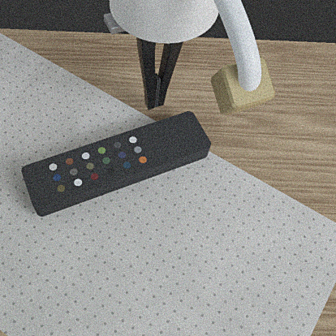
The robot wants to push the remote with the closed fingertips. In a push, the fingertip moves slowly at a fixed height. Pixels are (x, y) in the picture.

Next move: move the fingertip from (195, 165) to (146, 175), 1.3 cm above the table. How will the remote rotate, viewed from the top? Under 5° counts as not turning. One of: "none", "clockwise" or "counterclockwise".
none
